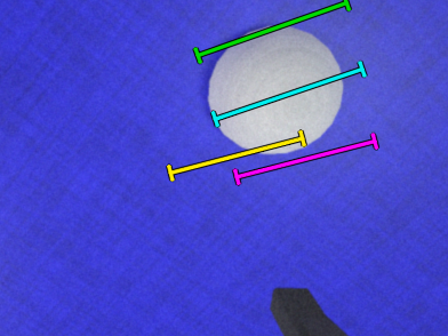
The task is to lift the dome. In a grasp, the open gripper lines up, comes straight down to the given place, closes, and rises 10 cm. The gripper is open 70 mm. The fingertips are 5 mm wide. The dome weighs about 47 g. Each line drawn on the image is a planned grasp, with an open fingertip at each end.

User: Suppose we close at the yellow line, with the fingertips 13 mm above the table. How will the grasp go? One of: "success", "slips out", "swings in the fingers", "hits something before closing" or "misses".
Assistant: hits something before closing
